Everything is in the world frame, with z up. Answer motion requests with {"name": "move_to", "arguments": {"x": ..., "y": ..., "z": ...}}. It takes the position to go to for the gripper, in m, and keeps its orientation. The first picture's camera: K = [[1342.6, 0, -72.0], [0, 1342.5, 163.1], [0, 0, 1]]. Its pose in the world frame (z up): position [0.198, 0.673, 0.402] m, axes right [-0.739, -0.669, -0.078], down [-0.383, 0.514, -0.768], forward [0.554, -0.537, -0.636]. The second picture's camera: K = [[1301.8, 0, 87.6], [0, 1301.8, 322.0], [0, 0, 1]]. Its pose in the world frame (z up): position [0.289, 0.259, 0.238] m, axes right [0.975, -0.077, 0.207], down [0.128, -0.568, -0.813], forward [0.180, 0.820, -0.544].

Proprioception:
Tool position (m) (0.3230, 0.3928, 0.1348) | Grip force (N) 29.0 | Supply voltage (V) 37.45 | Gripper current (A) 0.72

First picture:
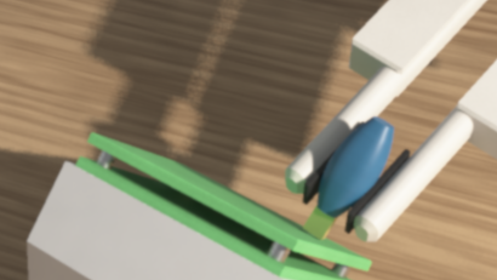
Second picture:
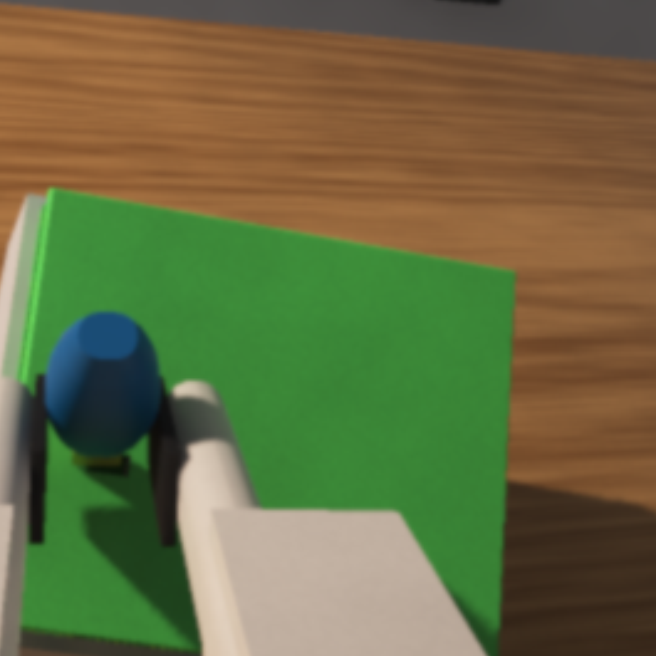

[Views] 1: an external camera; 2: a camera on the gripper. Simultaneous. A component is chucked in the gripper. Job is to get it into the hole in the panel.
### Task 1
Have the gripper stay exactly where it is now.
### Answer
{"name": "move_to", "arguments": {"x": 0.3230, "y": 0.3928, "z": 0.1348}}

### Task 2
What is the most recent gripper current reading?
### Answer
0.72 A
